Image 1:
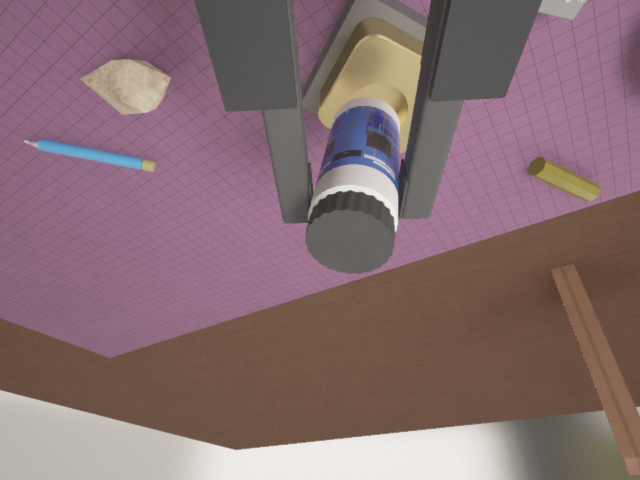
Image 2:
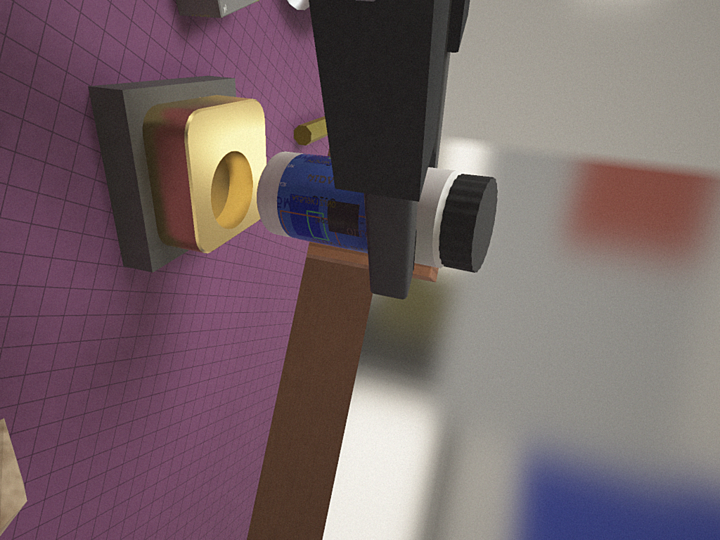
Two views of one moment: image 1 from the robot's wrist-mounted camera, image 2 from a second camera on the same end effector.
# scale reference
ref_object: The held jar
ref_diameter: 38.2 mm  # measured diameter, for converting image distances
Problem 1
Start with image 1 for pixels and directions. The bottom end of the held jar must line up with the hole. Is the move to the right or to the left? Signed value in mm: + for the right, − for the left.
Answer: +7
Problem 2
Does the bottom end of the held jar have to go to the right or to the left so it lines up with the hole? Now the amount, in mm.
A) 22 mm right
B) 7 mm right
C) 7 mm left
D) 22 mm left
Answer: B
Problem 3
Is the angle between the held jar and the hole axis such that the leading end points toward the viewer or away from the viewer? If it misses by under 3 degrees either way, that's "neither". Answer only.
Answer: away
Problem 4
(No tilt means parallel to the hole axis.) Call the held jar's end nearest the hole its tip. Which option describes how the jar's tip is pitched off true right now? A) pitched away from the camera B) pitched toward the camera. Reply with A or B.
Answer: A
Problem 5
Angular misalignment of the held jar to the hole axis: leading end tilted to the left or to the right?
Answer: right
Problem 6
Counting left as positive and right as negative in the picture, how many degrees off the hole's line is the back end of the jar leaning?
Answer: 6°
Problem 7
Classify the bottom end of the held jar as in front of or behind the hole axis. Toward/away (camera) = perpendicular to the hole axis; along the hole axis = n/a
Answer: in front
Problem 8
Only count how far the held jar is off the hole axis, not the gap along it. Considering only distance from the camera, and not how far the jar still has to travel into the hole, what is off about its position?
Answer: It is too close to the camera
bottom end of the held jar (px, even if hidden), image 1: (366, 127)
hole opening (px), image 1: (376, 112)
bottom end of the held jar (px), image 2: (280, 193)
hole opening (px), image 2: (233, 190)
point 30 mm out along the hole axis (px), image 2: (286, 199)
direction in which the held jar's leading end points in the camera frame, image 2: [-0.89, -0.20, 0.42]
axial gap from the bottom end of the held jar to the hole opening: 34 mm
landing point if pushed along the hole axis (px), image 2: (216, 183)
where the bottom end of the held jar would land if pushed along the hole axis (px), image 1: (363, 93)
